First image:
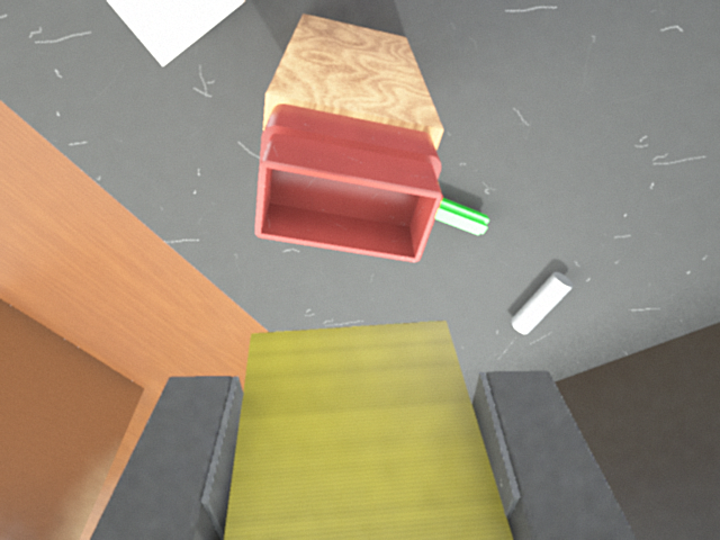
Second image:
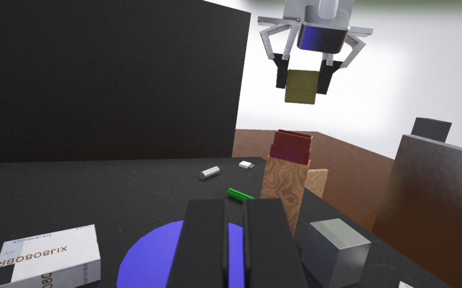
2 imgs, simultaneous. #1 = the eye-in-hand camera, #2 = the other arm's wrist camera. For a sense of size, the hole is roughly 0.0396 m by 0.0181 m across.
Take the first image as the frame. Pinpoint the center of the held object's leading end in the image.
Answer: (350, 346)

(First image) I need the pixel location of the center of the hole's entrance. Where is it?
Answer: (346, 216)

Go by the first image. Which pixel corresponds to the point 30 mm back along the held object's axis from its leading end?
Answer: (364, 517)

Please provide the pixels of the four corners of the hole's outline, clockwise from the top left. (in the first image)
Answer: (266, 167), (436, 198), (415, 258), (260, 233)

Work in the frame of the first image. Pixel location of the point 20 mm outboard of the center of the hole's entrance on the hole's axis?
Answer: (345, 268)

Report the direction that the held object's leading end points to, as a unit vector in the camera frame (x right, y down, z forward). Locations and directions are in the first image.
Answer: [-0.08, -0.65, 0.75]

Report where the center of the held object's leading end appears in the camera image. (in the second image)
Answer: (298, 103)

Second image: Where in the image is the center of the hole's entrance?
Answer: (294, 133)

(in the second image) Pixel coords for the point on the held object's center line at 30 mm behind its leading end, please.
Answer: (302, 77)

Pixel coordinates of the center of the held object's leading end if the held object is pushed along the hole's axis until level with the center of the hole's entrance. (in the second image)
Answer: (293, 132)

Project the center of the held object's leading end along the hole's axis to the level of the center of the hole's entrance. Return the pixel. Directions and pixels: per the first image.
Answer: (350, 237)

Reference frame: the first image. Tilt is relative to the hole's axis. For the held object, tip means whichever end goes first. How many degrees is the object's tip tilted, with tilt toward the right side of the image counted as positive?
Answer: -4°

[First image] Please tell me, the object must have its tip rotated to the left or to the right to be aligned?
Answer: To the right.

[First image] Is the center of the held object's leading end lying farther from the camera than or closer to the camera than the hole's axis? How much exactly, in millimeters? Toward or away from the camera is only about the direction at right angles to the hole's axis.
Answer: farther, 6 mm

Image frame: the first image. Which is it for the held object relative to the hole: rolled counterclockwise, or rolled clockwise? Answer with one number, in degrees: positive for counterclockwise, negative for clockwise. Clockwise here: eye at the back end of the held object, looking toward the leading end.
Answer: +12

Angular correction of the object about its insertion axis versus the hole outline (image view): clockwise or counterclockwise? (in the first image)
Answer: clockwise

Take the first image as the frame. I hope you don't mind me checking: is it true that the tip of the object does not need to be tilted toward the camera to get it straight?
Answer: Yes

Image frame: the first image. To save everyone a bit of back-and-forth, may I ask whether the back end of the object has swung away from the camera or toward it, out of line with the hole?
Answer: Away

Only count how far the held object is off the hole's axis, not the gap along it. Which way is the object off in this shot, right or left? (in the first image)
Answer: It's off to the right.

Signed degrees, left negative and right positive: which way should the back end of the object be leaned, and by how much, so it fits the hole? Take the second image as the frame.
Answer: +4°

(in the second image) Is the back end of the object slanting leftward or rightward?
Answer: It slants leftward.

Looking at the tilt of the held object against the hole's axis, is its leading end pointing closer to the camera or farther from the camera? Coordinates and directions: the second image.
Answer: closer

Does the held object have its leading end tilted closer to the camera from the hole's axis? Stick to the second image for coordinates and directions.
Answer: yes

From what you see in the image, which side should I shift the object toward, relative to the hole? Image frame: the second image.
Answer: The right

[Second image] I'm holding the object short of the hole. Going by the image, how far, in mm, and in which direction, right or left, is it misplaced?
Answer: 2 mm, left
